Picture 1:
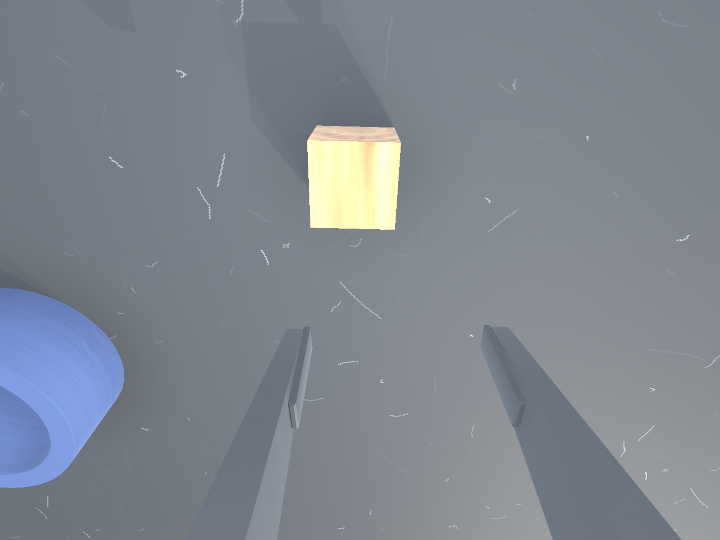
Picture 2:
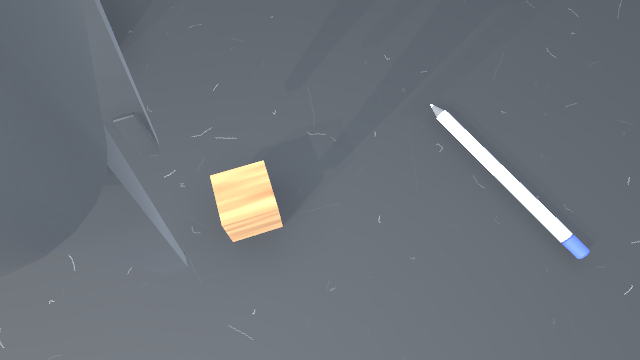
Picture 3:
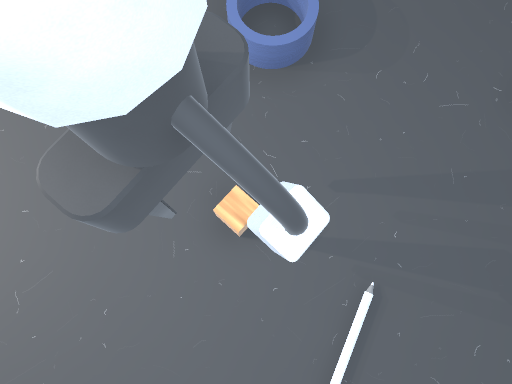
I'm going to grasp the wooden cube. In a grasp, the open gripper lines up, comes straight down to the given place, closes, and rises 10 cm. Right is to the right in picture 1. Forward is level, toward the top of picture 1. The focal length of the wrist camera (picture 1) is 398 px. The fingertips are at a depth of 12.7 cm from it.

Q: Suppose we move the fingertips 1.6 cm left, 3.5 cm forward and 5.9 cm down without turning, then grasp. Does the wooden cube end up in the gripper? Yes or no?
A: Yes
